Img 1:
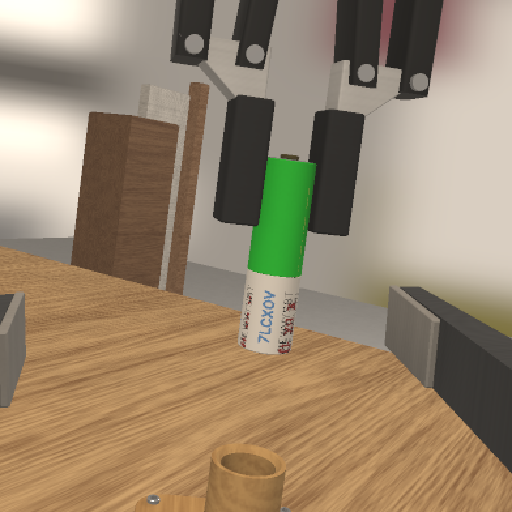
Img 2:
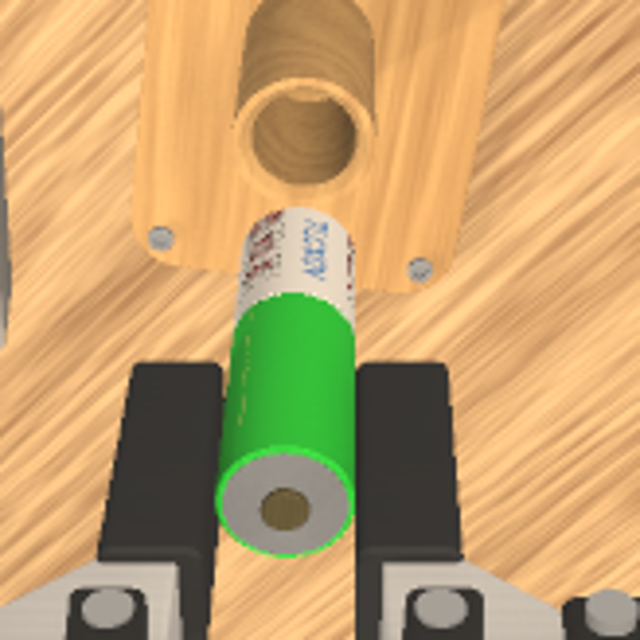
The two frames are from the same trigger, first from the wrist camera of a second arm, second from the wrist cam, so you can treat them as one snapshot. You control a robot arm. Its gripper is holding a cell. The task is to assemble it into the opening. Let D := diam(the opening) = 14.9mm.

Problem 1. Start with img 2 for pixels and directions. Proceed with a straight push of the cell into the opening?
Yes. It's lined up and straight, so push it straight in.
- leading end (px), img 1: (263, 347)
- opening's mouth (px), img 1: (248, 460)
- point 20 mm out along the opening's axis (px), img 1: (258, 387)
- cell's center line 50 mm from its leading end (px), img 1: (289, 159)
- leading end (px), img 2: (298, 255)
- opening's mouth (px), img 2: (303, 143)
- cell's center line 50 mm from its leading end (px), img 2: (285, 505)
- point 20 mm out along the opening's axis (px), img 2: (300, 213)
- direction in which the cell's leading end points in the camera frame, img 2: [0.00, -0.52, 0.85]
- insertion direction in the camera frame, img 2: [0.00, -0.52, 0.85]
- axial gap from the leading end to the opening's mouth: 30.9 mm
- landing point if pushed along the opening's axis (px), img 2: (304, 143)
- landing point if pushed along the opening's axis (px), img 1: (248, 460)
